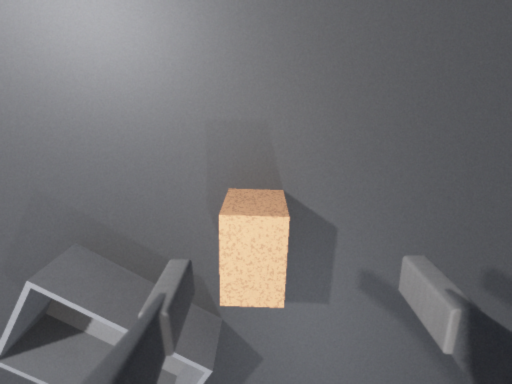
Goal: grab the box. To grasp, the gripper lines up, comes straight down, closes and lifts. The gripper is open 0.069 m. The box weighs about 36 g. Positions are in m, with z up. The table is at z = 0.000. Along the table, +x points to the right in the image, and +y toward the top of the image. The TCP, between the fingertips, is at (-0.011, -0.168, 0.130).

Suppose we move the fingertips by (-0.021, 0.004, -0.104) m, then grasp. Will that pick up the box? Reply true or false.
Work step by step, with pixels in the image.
Open fingertips: (196, 182) and (298, 180)
Their height above the table: 0.025 m
Way in: clear.
Between the pads: nothing. They close 0.007 m to the side of it.
Answer: false

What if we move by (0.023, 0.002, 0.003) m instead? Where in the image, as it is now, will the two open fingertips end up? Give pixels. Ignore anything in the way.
(260, 277) and (477, 274)

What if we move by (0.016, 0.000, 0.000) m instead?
(241, 277) and (448, 273)

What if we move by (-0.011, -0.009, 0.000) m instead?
(164, 297) and (364, 295)

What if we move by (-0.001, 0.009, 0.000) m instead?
(188, 251) and (401, 248)

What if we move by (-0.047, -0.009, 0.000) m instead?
(61, 296) and (257, 293)

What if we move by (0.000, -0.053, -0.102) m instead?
(229, 259) and (325, 257)

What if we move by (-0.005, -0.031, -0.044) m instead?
(207, 279) and (342, 277)

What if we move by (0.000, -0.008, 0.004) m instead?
(192, 303) and (401, 301)
